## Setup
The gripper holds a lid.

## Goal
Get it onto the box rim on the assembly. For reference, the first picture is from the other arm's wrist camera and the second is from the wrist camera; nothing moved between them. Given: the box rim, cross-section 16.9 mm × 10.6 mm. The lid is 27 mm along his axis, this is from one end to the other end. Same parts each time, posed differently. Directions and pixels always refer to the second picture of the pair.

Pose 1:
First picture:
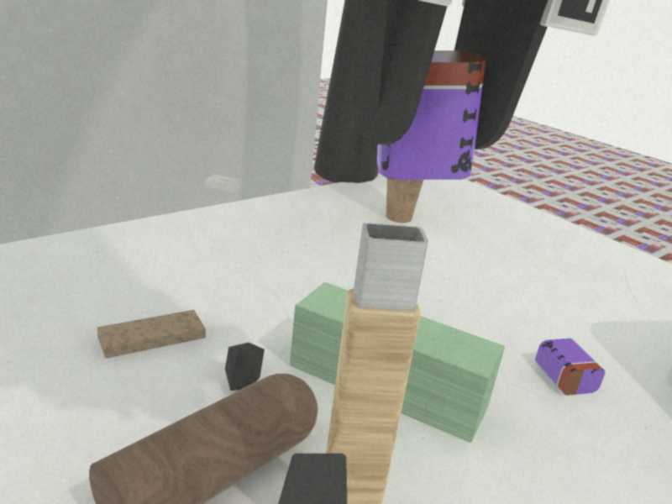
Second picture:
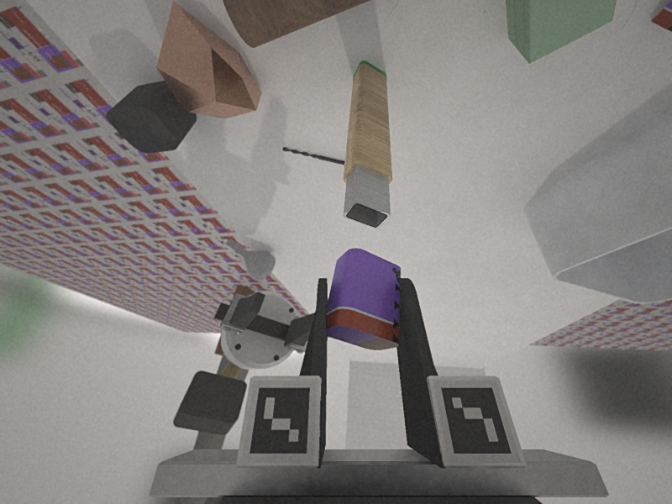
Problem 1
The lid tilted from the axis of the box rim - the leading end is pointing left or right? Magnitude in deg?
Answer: right, 5°
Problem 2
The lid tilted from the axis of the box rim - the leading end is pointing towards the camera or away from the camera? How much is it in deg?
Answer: away, 2°
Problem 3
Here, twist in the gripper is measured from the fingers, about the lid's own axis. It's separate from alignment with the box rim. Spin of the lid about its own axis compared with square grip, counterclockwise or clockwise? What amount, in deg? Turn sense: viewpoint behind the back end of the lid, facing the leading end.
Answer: clockwise, 27°
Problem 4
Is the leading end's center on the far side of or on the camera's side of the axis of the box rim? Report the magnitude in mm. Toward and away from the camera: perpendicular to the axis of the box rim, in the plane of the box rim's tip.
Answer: far side, 5 mm

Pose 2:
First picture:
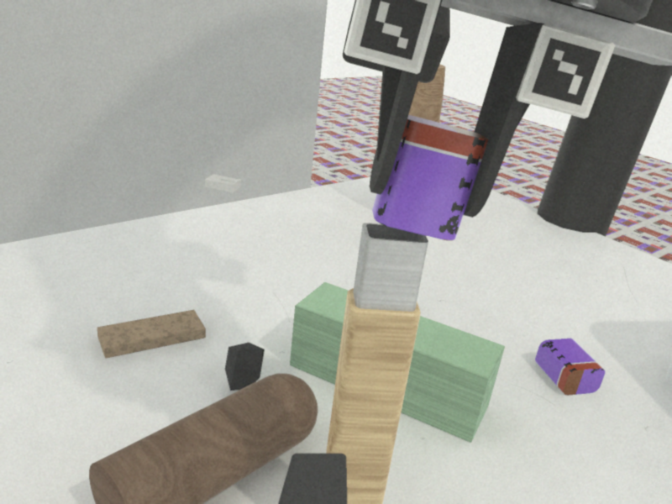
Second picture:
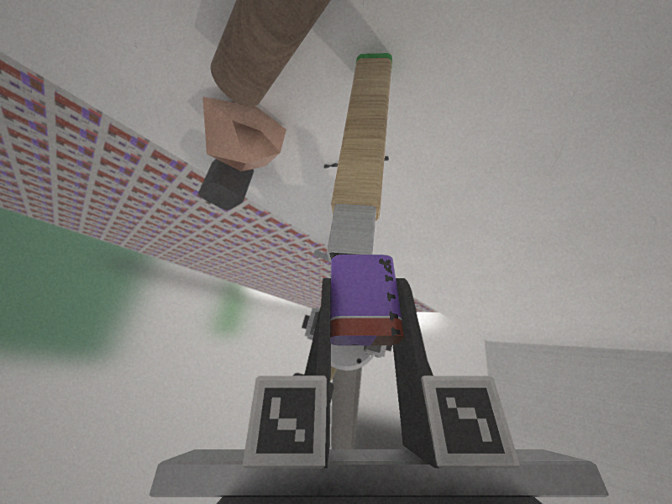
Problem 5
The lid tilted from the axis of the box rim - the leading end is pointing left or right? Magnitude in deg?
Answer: left, 8°
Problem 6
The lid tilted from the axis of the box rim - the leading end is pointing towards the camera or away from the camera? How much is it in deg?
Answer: away, 7°
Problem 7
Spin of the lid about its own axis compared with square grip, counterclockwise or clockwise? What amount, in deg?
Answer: 0°
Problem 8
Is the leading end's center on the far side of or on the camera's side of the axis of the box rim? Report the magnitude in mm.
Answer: camera's side, 1 mm
